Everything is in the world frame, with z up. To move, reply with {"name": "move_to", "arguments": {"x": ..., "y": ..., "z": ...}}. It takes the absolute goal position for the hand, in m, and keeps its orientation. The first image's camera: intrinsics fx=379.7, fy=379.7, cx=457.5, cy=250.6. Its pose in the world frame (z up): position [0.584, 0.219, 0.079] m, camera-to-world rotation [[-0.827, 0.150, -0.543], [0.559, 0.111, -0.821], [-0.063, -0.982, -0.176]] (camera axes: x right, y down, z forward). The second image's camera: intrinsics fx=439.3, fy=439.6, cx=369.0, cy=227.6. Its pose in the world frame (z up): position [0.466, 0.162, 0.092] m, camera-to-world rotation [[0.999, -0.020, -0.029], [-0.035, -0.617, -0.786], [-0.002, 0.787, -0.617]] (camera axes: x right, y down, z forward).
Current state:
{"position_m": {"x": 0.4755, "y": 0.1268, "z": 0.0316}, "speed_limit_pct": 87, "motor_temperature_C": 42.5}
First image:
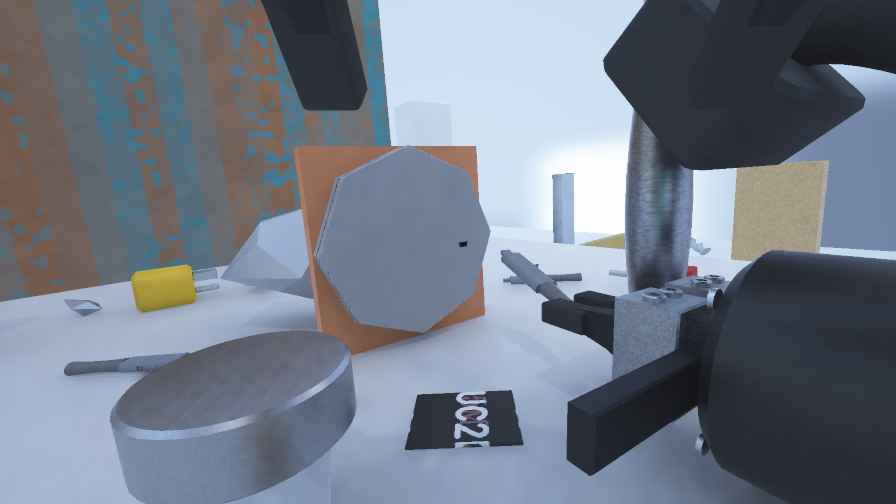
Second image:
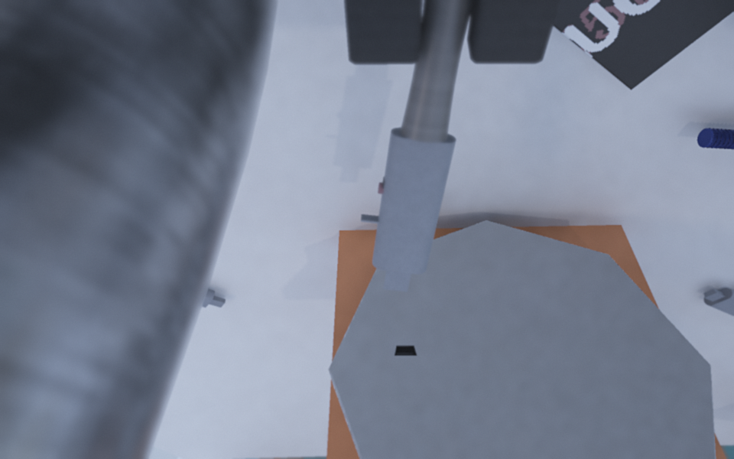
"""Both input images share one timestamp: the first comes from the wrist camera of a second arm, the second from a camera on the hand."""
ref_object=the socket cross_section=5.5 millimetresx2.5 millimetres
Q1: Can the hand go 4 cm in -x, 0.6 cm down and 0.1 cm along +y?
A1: {"name": "move_to", "arguments": {"x": 0.4355, "y": 0.1278, "z": 0.0256}}
